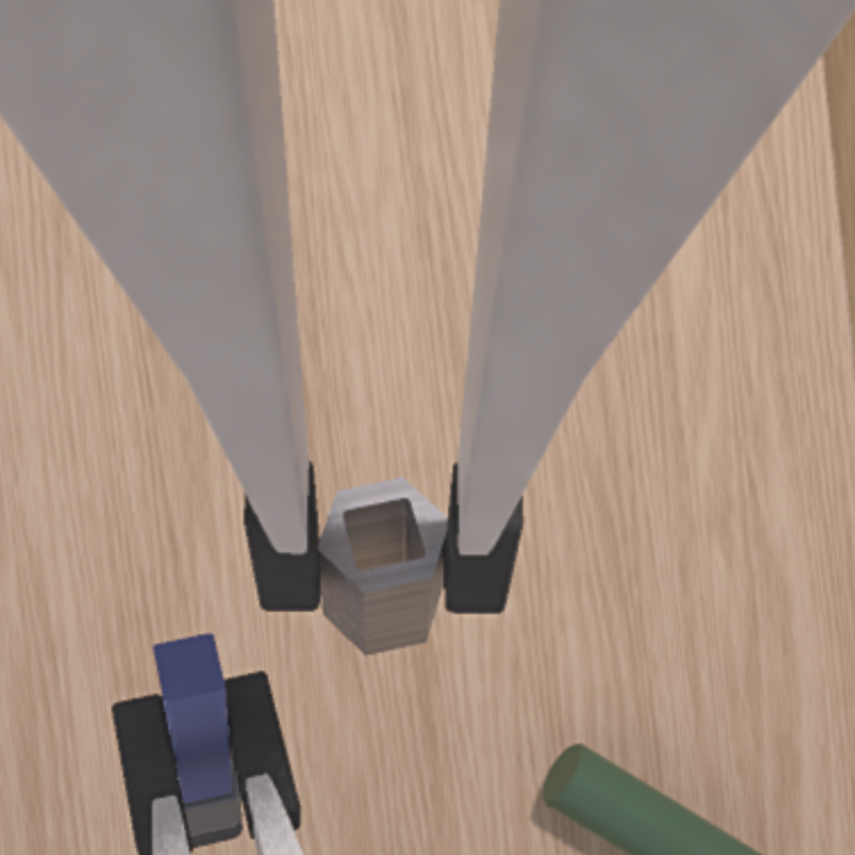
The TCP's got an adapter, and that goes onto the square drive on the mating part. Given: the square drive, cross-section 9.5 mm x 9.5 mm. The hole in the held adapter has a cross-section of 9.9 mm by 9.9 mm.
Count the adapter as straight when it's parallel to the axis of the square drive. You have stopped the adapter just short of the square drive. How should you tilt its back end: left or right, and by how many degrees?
Right, 5°

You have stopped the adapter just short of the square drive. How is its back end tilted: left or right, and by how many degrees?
Left, 5°

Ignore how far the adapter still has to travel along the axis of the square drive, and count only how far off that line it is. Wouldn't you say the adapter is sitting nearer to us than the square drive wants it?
No

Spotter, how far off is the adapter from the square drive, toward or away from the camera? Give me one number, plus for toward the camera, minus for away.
-12.0 mm

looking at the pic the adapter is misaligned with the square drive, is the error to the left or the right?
to the right

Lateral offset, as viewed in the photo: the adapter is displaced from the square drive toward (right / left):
Right
